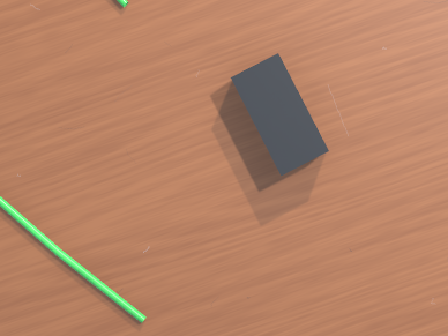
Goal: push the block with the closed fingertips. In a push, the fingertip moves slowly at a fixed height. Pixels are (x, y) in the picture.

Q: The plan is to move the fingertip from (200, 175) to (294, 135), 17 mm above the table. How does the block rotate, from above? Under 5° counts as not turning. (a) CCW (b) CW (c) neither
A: a
